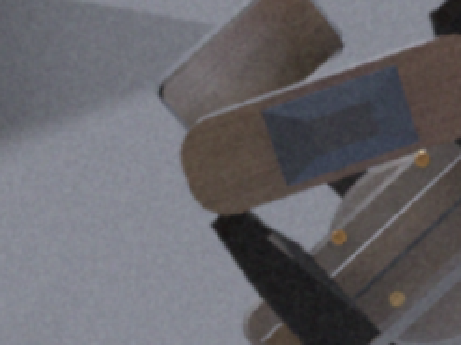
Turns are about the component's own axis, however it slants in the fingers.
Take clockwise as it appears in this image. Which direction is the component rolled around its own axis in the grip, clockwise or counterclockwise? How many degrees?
clockwise, 24.6°
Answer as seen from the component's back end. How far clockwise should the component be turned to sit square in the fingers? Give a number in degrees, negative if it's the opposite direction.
24.6
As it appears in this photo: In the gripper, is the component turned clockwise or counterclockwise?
clockwise
